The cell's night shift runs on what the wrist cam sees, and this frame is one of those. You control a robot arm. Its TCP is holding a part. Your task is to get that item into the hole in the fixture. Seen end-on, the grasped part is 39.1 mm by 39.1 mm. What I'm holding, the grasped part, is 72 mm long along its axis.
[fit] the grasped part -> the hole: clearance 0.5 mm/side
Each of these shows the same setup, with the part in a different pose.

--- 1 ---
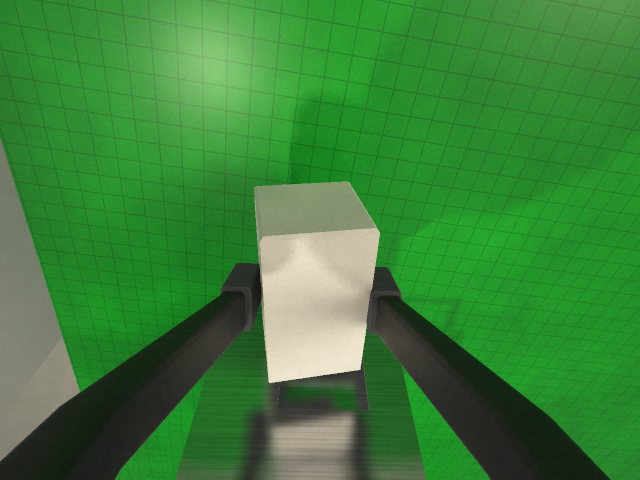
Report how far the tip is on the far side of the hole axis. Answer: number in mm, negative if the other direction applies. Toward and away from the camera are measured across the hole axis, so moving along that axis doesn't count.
+3
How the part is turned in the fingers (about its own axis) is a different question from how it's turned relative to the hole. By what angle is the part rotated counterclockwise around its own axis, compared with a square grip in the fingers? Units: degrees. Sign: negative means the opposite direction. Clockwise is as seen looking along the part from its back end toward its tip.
+11
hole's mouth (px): (323, 370)
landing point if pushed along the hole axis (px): (307, 365)
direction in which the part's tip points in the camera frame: [-0.03, 0.84, 0.55]

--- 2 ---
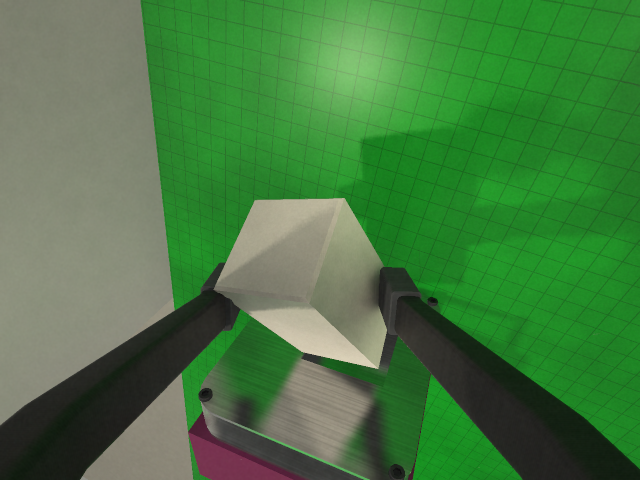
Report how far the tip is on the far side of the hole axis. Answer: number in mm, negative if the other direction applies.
0
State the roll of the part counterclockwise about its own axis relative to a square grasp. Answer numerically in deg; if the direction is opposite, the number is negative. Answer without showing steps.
-18
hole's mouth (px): (353, 341)
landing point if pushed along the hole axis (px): (347, 341)
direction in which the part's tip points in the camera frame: [0.41, 0.53, 0.74]

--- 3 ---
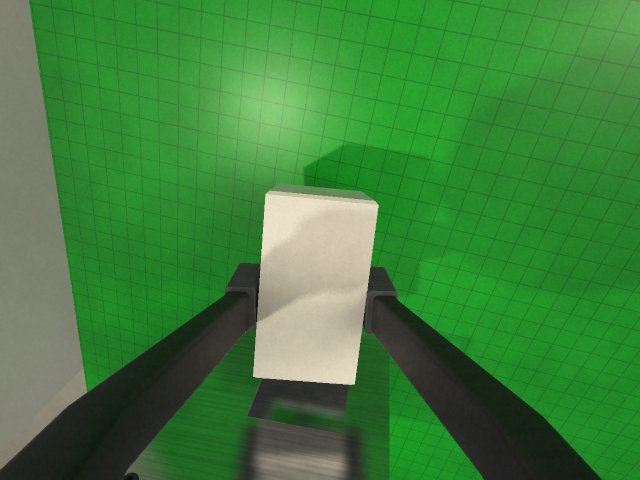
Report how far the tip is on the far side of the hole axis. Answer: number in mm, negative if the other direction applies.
0
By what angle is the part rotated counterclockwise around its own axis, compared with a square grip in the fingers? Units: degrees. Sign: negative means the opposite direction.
+1
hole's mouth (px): (303, 386)
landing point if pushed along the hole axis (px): (303, 386)
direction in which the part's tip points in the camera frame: [-0.10, 0.97, 0.21]
